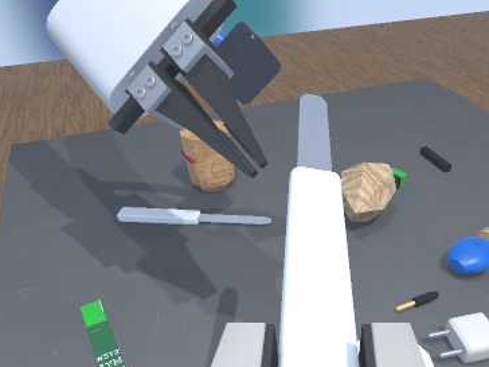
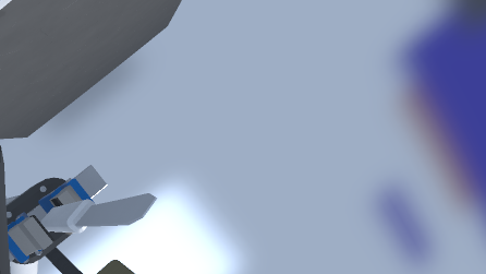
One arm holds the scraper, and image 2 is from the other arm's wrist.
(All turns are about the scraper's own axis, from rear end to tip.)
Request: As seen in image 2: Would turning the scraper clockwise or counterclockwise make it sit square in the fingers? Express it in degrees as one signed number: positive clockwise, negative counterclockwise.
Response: 11
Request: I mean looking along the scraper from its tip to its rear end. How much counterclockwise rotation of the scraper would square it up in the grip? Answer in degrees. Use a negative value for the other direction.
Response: -11
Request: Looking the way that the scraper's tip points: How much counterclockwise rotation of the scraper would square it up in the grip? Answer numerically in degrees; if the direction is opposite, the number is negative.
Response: 11
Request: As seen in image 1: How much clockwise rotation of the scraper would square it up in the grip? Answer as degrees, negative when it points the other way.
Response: -11
